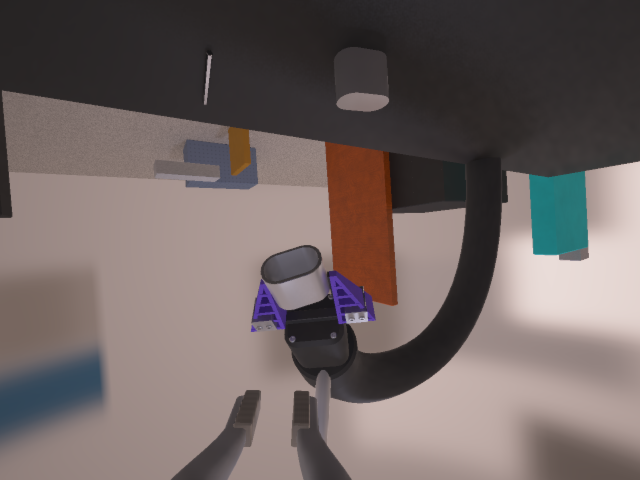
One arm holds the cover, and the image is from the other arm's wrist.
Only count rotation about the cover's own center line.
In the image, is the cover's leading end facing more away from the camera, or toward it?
toward

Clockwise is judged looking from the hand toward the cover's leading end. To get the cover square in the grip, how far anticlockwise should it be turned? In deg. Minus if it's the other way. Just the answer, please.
13
